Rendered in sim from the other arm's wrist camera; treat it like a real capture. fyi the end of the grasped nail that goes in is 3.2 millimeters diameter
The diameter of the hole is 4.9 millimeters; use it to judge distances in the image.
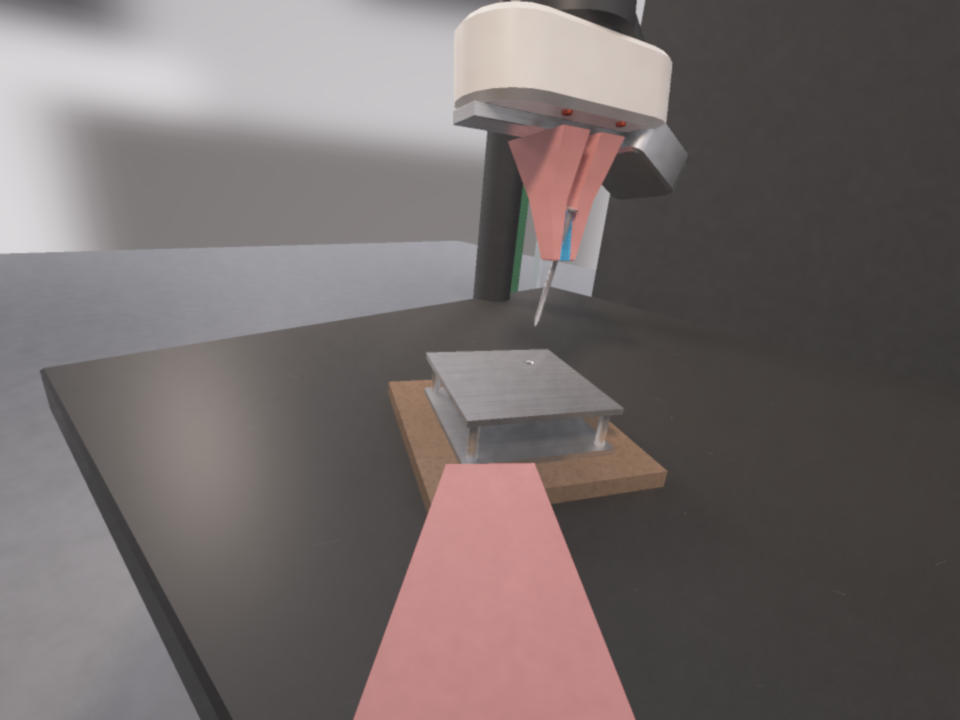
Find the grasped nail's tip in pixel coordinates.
(535, 326)
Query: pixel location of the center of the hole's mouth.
(528, 362)
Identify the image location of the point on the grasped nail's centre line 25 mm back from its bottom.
(548, 283)
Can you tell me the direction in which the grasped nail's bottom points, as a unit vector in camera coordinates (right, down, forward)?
[-0.23, 0.87, 0.43]
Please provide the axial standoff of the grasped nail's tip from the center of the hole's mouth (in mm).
22.0
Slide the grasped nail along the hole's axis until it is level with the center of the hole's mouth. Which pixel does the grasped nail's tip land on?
(529, 362)
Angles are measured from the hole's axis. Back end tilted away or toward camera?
toward
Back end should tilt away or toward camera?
away
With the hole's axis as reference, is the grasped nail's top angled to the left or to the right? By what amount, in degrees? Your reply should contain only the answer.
9 deg right
